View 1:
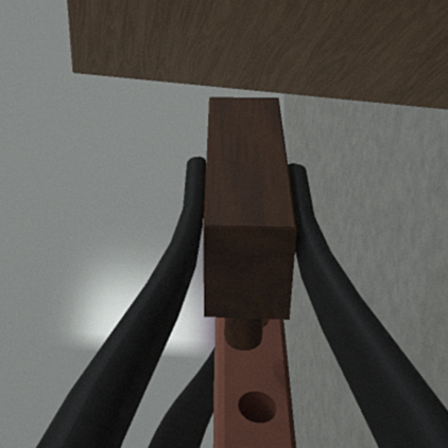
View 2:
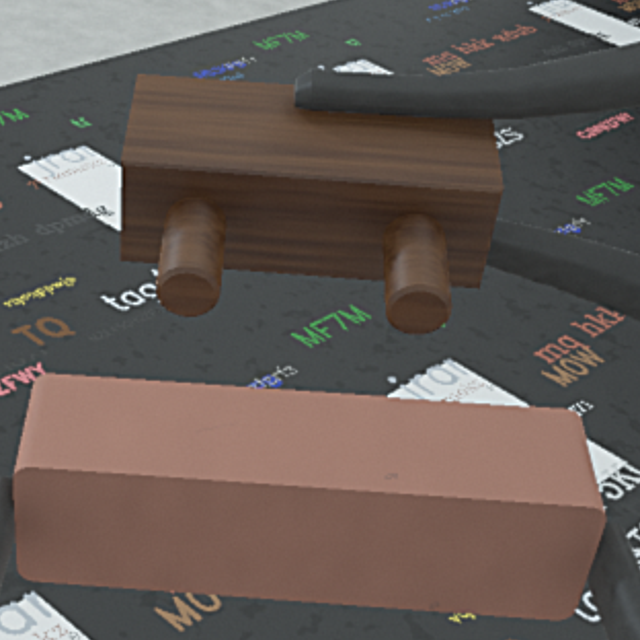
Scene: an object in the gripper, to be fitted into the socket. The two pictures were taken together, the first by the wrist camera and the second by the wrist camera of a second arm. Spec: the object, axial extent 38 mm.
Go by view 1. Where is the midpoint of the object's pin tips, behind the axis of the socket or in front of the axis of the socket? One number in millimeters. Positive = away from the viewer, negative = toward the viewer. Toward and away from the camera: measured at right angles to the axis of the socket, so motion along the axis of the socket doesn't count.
0.2
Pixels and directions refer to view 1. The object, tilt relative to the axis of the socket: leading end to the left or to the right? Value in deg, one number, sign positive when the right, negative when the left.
4
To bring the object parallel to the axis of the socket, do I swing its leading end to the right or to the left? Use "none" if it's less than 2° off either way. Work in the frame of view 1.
Left
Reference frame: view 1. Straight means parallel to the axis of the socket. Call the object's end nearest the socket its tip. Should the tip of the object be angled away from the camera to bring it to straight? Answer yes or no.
no
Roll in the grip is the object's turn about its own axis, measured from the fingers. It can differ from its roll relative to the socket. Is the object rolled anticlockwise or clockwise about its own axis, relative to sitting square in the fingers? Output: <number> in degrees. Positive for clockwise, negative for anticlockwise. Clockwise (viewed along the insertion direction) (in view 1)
0
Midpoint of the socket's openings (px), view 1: (255, 358)
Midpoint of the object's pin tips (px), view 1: (241, 291)
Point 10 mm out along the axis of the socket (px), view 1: (259, 328)
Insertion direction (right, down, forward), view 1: [-0.04, 0.87, 0.50]
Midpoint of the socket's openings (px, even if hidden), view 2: (307, 443)
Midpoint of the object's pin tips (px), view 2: (302, 303)
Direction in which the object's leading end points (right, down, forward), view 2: [-0.10, 0.69, -0.71]
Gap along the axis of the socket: 20.3 mm
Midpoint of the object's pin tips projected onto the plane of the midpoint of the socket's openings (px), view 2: (304, 409)
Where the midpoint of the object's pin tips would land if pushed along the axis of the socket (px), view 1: (234, 353)
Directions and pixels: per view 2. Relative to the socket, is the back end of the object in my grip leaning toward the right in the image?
Yes
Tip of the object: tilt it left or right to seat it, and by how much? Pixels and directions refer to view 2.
Right by 2°
